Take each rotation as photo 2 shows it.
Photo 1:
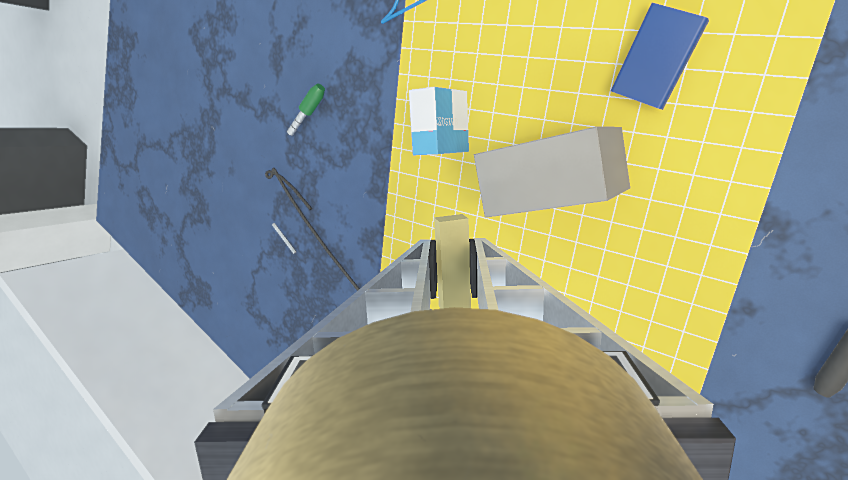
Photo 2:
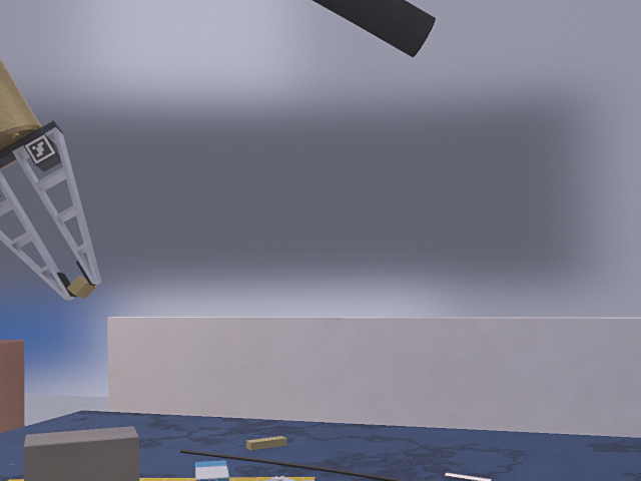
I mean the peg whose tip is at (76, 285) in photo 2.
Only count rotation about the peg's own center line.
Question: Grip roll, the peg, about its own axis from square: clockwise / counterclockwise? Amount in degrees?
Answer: counterclockwise, 18 degrees
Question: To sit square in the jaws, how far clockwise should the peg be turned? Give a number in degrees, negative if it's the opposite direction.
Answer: 18
